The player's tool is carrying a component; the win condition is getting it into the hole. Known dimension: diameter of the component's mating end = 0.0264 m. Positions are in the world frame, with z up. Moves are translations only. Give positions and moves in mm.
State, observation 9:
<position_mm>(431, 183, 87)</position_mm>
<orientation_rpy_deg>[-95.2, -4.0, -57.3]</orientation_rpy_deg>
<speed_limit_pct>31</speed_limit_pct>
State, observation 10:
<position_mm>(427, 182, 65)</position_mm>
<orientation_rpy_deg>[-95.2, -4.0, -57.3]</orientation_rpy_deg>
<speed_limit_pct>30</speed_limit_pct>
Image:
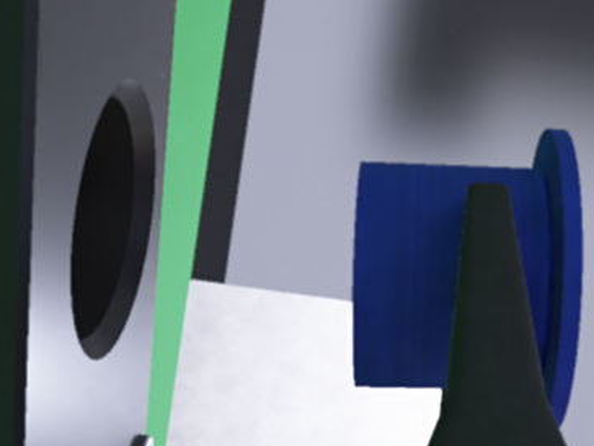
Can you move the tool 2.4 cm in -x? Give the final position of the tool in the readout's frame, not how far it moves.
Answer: (403, 182, 65)
